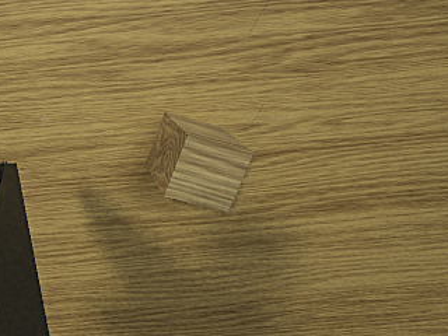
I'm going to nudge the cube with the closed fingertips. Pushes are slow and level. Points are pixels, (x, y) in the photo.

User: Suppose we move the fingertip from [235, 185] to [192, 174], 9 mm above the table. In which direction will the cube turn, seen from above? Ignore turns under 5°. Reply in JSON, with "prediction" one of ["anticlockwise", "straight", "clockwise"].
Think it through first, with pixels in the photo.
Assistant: In the photo, it goes mostly left.
The center of mass is at [194, 158]. Projected to the push's height, it's at [187, 151].
The push's line passes below the center of mass.
Pushing left, below the center of mass, turns it clockwise.
Answer: {"prediction": "clockwise"}
